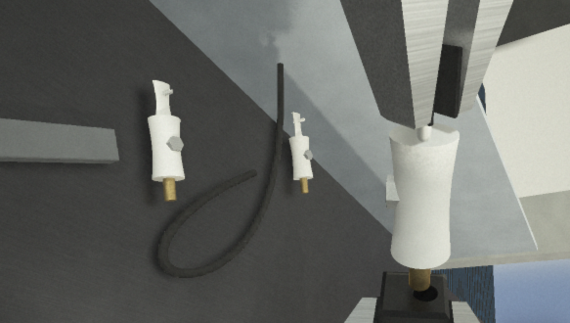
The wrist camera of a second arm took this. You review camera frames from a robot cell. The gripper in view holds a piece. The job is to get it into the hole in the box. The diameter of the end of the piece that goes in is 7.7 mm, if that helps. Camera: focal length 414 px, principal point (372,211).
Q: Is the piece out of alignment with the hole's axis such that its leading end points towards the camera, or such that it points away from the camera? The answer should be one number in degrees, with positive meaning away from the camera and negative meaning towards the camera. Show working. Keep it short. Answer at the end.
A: Leading end at (419,284)
50 mm back along its center line: (423,157)
If it were straight, that would be at (423,157)
The difference has a component of 0.0 px towards the camera
At about 1.31 px/mm, that's 0.0 / 1.31 = 0.0 mm
Its tail end leans asin(0.0 / 50) = 0° that way
Final answer: 0
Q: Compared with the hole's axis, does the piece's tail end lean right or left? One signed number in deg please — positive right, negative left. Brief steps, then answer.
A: Leading end at (419,284)
50 mm back along its center line: (423,157)
If it were straight, that would be at (423,157)
The difference has a component of 0.0 px right
At about 3.32 px/mm, that's 0.0 / 3.32 = 0.0 mm
Its tail end leans asin(0.0 / 50) = 0° that way
Final answer: 0
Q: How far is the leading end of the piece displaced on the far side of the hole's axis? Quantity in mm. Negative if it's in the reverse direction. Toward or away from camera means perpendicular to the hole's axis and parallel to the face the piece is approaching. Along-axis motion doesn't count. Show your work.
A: Leading end at (419,284), hole at (425,292)
Gap along the axis ≈ 2.2 mm
Pushed straight in, it lands at (419,288)
Its miss has a component of 3.4 px away from the camera
Scale that way ≈ 1.84 px/mm
Offset = 3.4 / 1.84 = 1.8 mm
Final answer: 1.8
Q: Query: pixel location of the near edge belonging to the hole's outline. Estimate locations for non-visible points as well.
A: (425,301)
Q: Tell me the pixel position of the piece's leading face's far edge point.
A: (419,277)
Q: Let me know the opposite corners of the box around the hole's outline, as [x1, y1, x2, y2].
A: [413, 284, 437, 301]
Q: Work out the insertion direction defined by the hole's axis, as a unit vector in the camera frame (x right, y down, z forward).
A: [0.03, 0.86, 0.51]
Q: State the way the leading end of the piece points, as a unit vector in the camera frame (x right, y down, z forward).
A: [0.03, 0.86, 0.51]
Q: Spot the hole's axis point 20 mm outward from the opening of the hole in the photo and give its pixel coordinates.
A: (427,247)
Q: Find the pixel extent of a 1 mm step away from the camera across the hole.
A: 1.9
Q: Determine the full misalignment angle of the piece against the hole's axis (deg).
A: 0
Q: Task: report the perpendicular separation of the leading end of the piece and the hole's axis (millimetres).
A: 2.9
